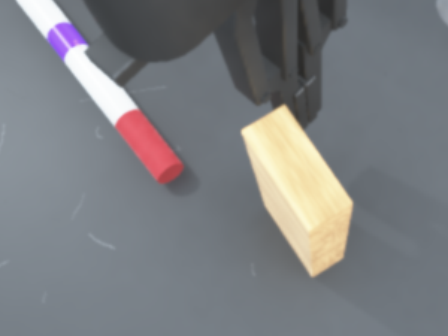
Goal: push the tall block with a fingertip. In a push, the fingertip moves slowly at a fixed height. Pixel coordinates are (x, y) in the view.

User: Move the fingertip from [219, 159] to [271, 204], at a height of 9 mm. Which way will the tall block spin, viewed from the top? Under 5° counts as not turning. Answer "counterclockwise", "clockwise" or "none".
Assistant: none
